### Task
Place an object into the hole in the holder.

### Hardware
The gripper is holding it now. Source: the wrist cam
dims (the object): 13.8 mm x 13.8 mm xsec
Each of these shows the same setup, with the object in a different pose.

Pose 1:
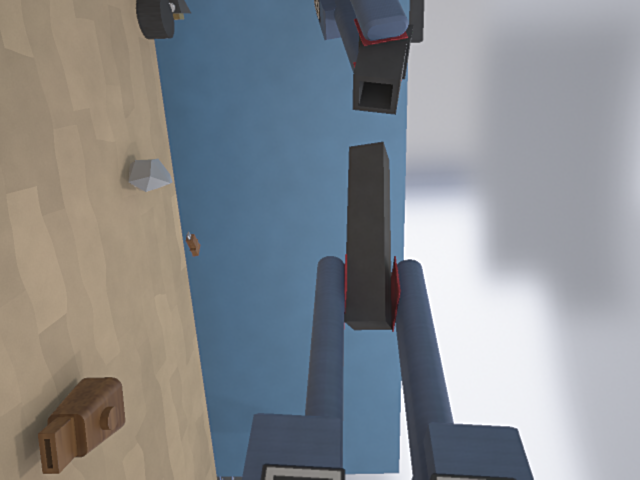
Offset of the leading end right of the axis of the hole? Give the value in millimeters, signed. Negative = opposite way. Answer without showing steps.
+2

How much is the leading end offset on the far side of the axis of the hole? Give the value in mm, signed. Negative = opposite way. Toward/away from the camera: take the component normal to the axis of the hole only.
+3
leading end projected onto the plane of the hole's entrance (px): x=379, y=102
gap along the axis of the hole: 29 mm

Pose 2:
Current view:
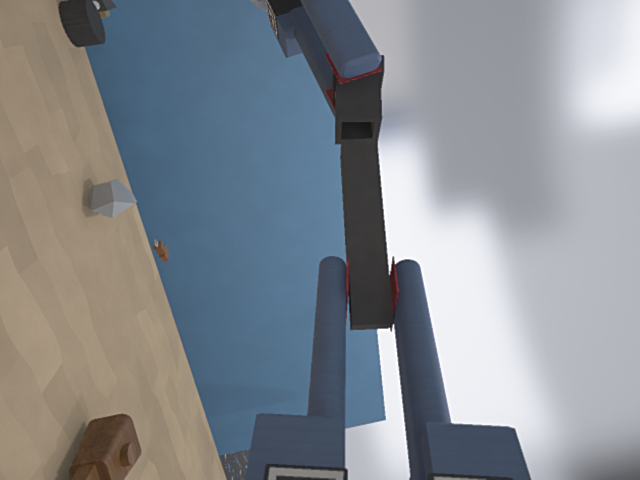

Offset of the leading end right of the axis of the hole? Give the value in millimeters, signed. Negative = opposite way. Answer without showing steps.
0

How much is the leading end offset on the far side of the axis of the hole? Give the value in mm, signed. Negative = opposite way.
-13
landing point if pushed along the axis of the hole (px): x=357, y=112
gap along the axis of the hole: 17 mm

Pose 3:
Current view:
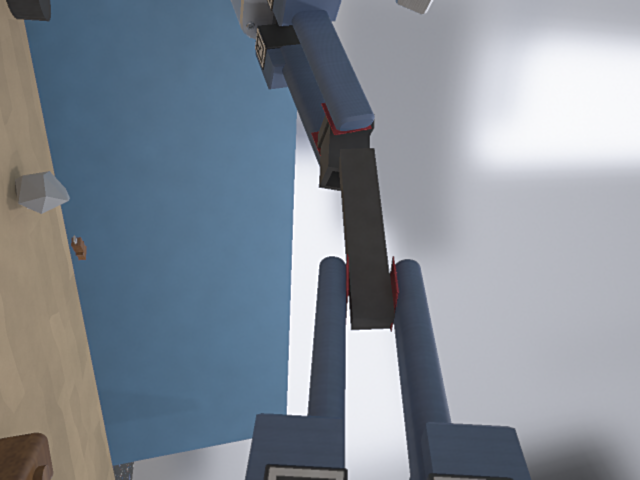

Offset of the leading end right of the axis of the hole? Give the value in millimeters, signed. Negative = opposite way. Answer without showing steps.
+5

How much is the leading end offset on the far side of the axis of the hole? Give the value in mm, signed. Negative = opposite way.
-24
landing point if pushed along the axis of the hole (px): x=356, y=151
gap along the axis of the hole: 4 mm

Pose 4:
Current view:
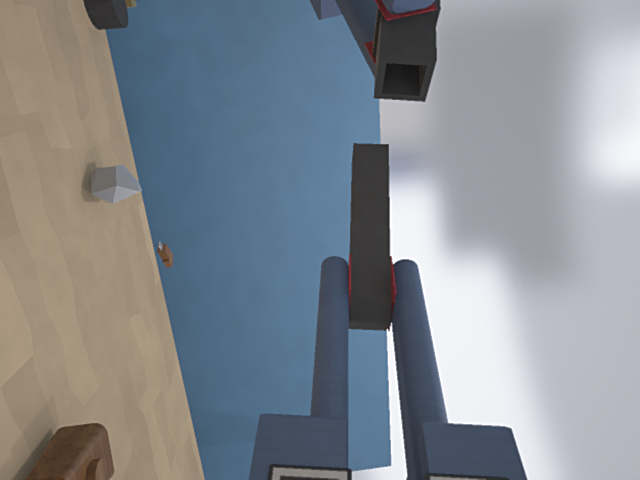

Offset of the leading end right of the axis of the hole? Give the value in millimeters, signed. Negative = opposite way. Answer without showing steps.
-12

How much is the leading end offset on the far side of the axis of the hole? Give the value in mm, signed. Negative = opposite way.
+26
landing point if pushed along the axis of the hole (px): x=371, y=129
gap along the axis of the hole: 13 mm

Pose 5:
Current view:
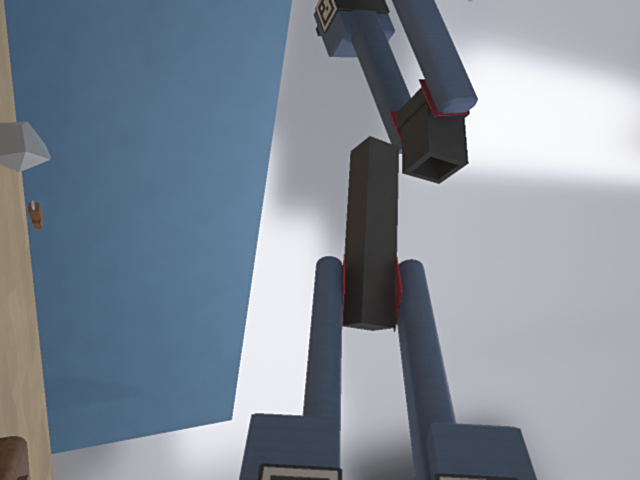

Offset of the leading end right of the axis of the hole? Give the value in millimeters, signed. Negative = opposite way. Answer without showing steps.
-24

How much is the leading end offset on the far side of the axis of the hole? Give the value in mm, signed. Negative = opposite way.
-18
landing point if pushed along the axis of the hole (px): x=374, y=147
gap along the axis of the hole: 1 mm

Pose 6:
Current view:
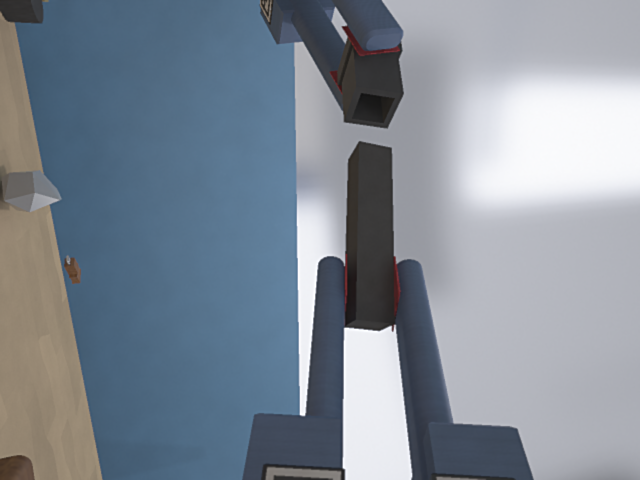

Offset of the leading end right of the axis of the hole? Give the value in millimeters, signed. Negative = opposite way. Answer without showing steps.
-3

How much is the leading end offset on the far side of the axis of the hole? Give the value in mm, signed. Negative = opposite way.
+7
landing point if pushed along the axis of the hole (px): x=366, y=122
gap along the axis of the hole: 17 mm

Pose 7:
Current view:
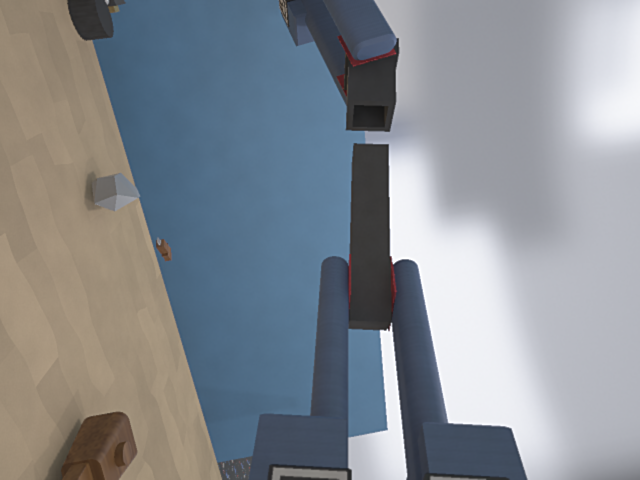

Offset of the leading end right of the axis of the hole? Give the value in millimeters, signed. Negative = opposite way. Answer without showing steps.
0

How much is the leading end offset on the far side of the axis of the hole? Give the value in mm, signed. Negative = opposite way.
0
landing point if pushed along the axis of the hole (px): x=369, y=116
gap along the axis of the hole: 19 mm

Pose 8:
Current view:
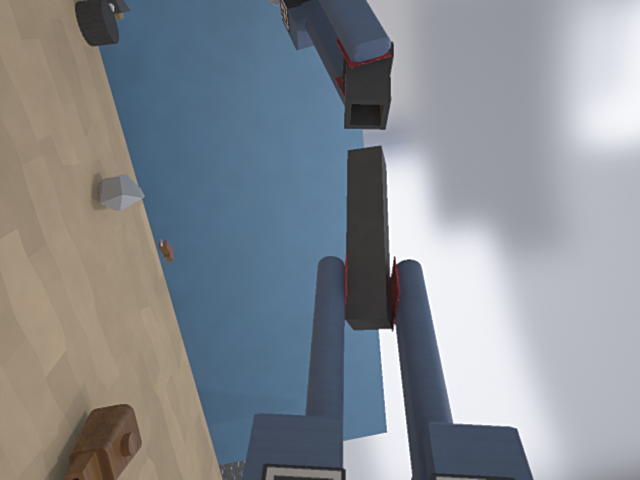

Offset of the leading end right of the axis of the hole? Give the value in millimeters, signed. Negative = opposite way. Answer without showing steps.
0

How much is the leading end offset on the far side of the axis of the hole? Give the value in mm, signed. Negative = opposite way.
-5
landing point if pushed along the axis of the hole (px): x=367, y=107
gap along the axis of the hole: 26 mm
